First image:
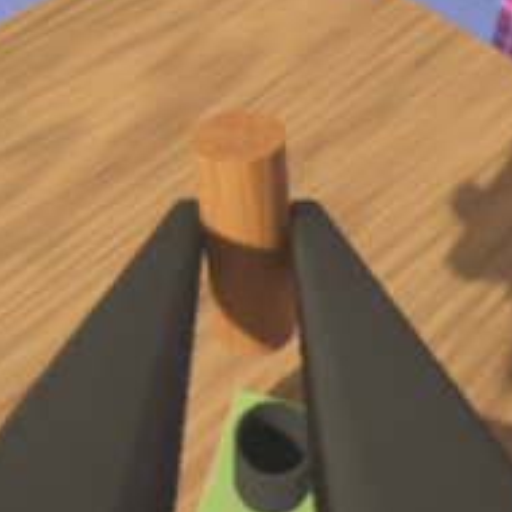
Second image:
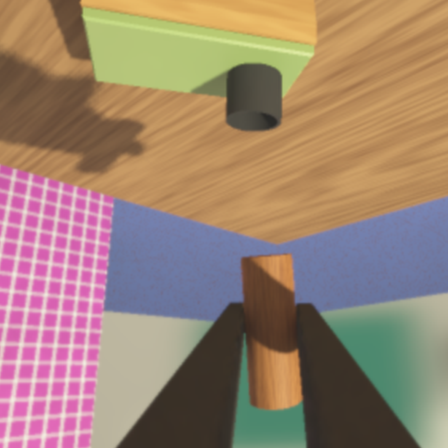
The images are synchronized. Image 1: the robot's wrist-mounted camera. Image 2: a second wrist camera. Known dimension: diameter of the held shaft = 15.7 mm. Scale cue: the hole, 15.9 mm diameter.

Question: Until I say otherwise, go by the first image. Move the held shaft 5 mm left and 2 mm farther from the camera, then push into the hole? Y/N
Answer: No. That move goes the wrong way. Tilt the held shaft's rear end 4.8° right and 7.6° closer to the camera, pivoting on its tip. Move the held shaft 5 mm right and 2 mm farther from the camera. Then push it straight in.
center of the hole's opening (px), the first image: (273, 438)
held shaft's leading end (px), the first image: (255, 324)
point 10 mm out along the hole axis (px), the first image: (274, 414)
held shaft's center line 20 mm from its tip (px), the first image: (247, 242)
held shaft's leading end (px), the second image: (266, 255)
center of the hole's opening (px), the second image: (253, 121)
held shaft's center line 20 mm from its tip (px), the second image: (270, 322)
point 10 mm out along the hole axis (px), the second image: (253, 150)
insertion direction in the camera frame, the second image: [0.01, -0.98, 0.20]
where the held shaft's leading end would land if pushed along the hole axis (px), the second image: (267, 119)
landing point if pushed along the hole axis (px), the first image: (252, 447)

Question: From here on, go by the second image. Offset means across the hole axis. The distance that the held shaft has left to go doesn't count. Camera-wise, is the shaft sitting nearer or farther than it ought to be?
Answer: nearer
